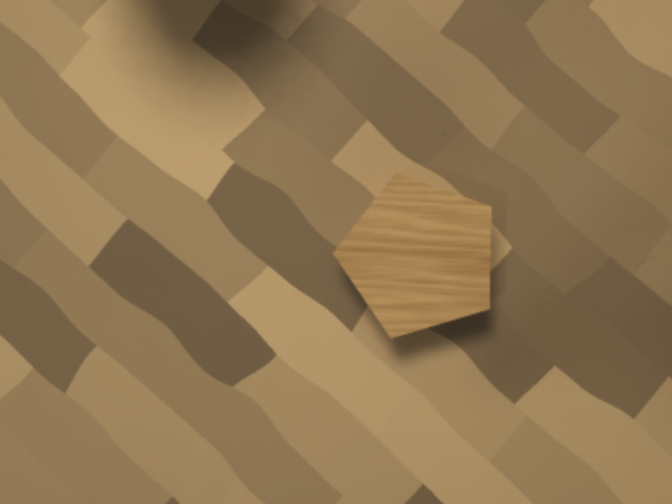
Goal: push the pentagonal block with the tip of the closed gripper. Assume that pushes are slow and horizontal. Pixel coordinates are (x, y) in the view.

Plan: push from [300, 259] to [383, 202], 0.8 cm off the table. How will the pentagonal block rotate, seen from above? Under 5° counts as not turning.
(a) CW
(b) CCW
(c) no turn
a
